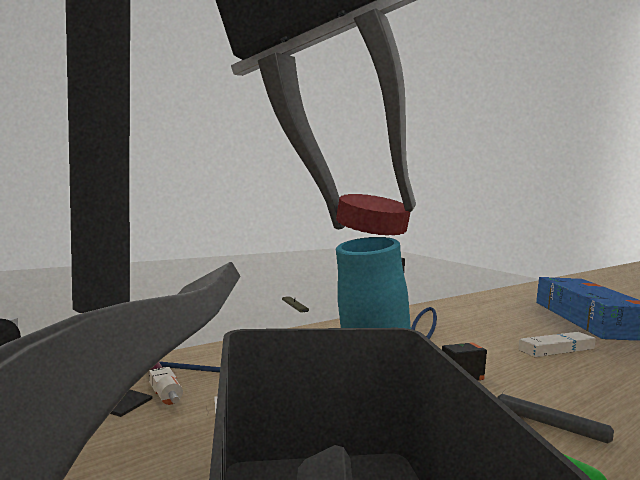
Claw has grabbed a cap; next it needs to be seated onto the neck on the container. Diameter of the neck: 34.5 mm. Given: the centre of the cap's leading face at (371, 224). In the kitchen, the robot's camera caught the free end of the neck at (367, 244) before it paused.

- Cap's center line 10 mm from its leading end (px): (374, 207)
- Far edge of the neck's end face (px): (366, 237)
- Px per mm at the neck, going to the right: 1.9
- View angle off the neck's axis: 75.5°
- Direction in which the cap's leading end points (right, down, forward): [-0.14, 0.94, 0.30]
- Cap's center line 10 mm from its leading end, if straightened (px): (369, 207)
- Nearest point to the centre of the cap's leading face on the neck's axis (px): (366, 234)
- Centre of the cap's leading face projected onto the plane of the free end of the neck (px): (372, 233)
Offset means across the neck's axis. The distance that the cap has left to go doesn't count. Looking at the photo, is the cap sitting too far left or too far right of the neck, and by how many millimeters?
Too far right, 3.3 mm
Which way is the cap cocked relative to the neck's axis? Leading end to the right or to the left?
Left
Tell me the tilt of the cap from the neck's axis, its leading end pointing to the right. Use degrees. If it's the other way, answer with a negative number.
-14.9
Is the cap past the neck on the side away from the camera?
Yes
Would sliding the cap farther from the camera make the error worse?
Yes
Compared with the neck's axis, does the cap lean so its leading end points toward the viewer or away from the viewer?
Away
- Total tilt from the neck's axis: 15.2°
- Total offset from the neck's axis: 25.7 mm
